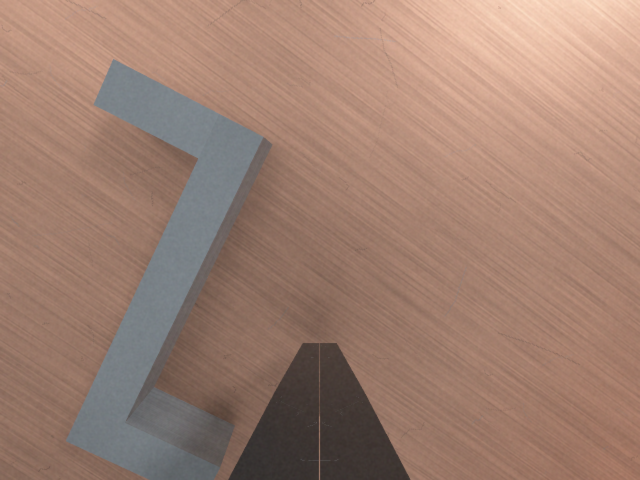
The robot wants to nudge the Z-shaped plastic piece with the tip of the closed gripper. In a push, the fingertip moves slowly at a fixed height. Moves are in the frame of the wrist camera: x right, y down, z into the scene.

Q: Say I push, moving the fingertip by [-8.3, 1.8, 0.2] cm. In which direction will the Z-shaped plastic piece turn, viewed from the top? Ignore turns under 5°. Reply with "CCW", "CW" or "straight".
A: CW
